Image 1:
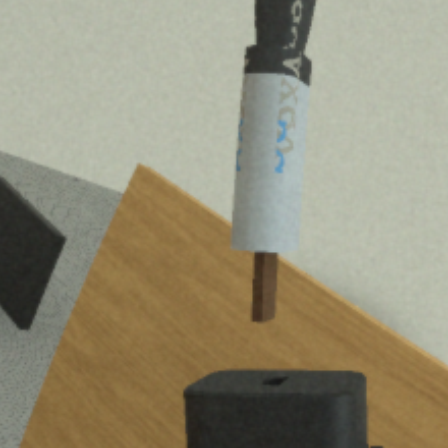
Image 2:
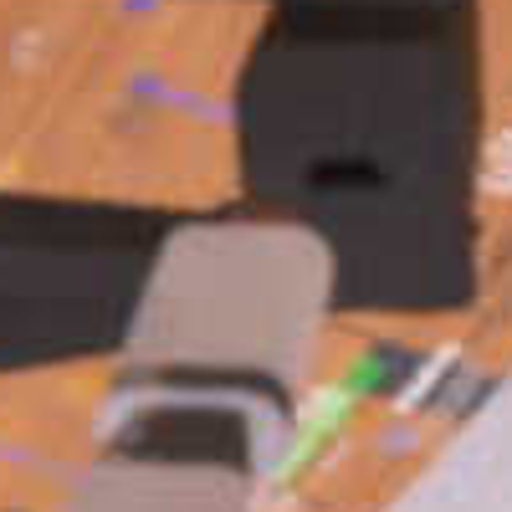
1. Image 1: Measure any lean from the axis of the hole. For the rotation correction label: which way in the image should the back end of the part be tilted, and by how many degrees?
Left, 4°
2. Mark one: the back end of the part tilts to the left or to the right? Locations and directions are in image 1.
right
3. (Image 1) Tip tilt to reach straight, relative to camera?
2° toward the camera.
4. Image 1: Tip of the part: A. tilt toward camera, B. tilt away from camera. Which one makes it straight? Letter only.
A
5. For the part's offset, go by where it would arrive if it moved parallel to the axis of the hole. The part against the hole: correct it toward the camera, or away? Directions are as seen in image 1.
away
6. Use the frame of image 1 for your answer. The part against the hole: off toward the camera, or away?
toward the camera
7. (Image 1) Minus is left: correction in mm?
1 mm
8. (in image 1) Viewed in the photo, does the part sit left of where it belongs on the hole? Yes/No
Yes
